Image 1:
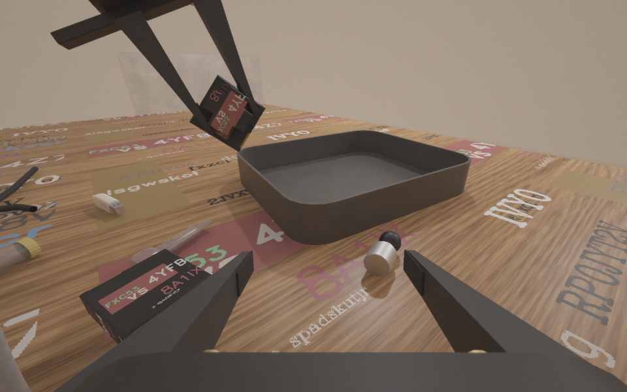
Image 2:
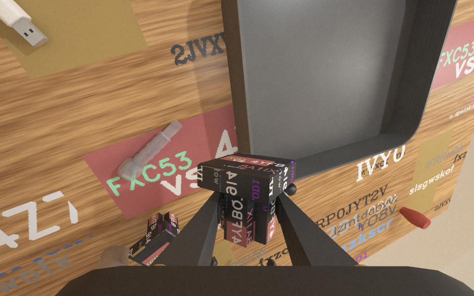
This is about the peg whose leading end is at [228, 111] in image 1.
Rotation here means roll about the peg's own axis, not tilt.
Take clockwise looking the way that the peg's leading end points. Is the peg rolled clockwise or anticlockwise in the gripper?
clockwise
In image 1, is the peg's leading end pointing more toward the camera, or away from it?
toward
